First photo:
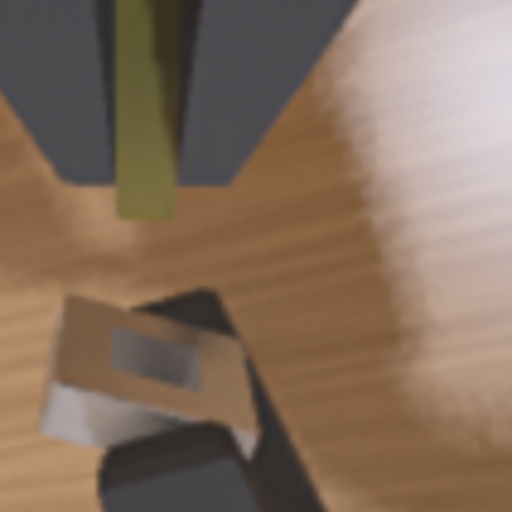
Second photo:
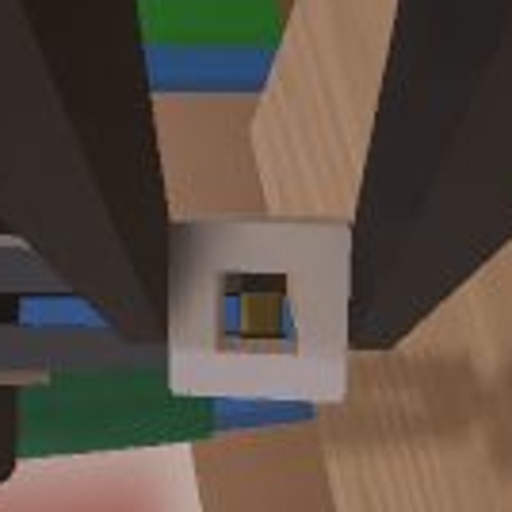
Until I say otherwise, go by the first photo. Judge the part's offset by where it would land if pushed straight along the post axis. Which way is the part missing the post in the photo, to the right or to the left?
It's missing it to the right.
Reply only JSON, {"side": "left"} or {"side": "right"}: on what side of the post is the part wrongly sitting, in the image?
{"side": "right"}
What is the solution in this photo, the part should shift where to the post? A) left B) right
A
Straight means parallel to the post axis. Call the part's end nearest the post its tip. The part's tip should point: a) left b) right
a
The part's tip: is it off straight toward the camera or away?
Away, by 6°.
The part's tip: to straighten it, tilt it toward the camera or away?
Toward, by 6°.
